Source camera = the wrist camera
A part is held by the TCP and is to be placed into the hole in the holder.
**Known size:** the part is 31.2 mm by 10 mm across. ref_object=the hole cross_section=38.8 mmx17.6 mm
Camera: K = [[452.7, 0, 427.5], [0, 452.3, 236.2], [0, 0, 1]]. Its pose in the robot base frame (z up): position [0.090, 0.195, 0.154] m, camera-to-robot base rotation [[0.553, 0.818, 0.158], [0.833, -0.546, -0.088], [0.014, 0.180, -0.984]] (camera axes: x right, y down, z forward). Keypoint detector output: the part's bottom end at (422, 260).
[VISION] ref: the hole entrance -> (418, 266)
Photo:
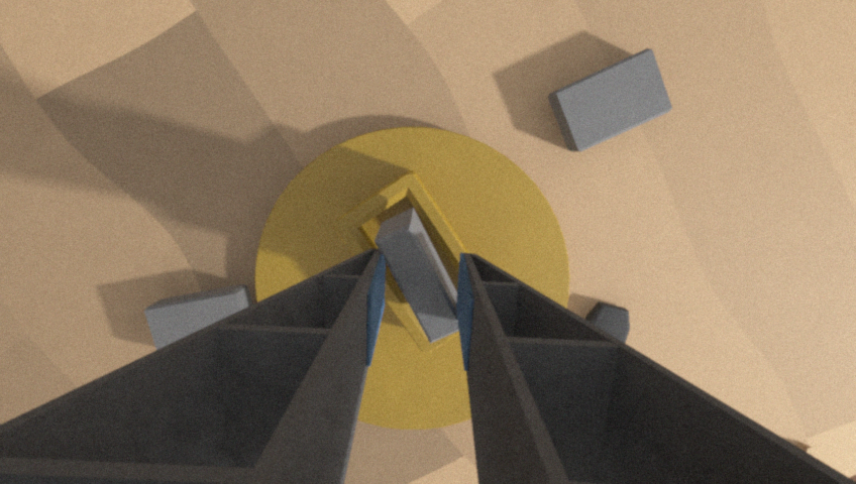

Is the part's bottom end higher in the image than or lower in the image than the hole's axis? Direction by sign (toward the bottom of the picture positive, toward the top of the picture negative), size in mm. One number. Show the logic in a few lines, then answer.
Leading end at (422, 260), hole at (418, 266)
Gap along the axis ≈ 1.8 mm
Pushed straight in, it lands at (422, 259)
Its miss has a component of 7.2 px toward the top of the picture
Scale that way ≈ 3.26 px/mm
Offset = 7.2 / 3.26 = 2.2 mm
So: -2.2
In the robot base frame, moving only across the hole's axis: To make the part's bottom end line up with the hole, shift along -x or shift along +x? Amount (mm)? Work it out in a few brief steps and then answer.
Move right ≈ -1.2 mm, along [0.55, 0.83, 0.00]
Move toward the bottom of the picture ≈ 2.2 mm, along [0.83, -0.55, 0.00]
x: -1.2 × 0.55 + 2.2 × 0.83 = 1.2 mm
So: +x, 1.2 mm
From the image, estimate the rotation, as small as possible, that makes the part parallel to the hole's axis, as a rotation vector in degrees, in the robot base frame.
[-4, -4, 0]
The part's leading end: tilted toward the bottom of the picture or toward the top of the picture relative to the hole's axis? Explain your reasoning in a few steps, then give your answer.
Leading end at (422, 260)
20 mm back along its center line: (420, 286)
If it were straight, that would be at (422, 279)
The difference has a component of 7.1 px toward the bottom of the picture
At about 3.84 px/mm, that's 7.1 / 3.84 = 1.8 mm
Its back end leans asin(1.8 / 20) = 5° that way, so its leading end points toward the top of the picture
So: Up
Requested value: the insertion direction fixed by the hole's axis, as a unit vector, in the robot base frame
[0.00, 0.00, -1.00]
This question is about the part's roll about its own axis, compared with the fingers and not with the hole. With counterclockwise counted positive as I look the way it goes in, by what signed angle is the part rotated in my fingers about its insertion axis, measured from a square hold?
29°
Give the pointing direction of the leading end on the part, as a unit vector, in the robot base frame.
[-0.07, 0.07, -1.00]
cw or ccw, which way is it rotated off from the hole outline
cw
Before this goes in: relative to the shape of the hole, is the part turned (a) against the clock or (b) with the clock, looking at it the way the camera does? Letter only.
b
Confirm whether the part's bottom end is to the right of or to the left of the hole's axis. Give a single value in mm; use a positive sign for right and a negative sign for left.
1.2
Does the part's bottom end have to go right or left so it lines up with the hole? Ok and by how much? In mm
Left, 1.2 mm
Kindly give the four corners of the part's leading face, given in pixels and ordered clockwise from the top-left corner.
(386, 223), (411, 210), (456, 296), (431, 307)
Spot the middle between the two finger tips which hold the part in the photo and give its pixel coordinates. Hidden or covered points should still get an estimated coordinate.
(421, 279)
